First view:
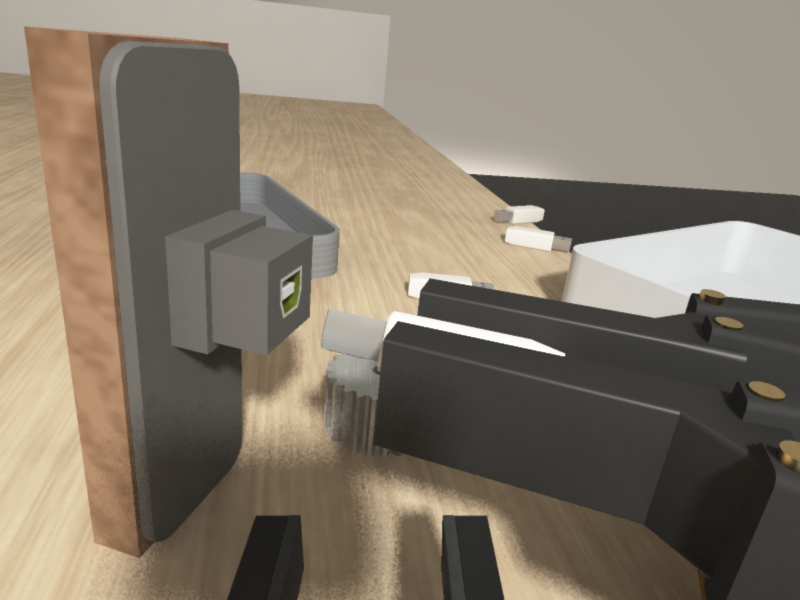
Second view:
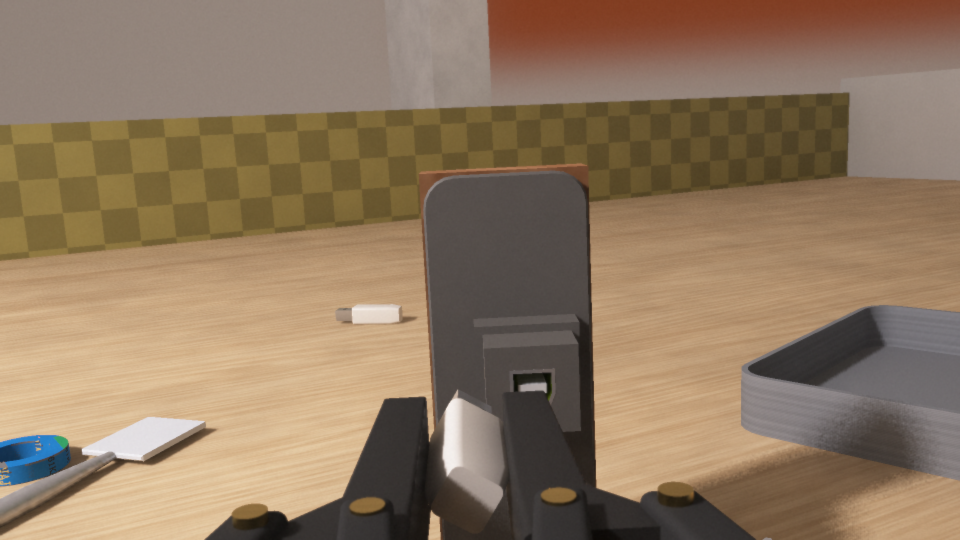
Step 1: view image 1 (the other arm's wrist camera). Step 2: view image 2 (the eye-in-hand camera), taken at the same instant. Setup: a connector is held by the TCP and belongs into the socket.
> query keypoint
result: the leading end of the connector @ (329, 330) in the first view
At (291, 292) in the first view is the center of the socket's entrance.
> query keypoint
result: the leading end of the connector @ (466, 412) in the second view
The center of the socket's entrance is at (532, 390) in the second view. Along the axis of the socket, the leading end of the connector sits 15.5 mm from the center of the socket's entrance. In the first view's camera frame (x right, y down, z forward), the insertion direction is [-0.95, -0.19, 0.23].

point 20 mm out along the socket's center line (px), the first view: (376, 310)
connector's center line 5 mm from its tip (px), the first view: (354, 336)
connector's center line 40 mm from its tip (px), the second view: (467, 492)
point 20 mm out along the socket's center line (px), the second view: (540, 419)
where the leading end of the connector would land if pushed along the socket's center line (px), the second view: (466, 389)
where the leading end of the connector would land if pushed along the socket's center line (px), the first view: (256, 314)

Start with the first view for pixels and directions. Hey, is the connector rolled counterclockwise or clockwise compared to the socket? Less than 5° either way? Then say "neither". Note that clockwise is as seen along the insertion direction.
clockwise

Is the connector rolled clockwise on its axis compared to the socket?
yes

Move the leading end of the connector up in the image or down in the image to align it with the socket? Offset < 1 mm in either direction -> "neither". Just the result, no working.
up

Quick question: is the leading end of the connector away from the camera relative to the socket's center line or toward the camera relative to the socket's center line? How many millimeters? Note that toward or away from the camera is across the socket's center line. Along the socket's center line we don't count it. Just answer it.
toward, 14 mm

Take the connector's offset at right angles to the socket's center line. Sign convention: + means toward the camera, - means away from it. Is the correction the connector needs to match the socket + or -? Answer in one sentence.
The correction is -.

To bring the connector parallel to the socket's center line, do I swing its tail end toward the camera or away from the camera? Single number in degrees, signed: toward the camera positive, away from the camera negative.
0

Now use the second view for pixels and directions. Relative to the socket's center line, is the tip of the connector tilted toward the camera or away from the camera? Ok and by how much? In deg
0°

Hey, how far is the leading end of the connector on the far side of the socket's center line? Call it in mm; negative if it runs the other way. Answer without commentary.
-2

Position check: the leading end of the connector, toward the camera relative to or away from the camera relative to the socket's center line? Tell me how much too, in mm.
toward, 2 mm
